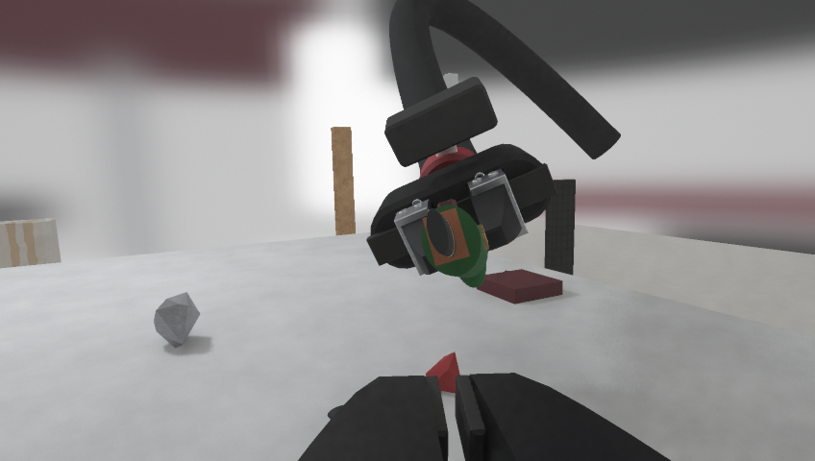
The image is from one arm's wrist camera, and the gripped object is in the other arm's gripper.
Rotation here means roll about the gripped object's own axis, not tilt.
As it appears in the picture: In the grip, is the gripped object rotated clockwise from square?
Yes

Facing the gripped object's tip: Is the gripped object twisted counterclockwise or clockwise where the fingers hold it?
Clockwise

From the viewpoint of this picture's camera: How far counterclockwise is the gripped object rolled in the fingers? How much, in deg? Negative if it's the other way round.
-5.3

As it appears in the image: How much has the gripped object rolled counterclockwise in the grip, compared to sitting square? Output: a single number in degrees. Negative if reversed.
-5.3
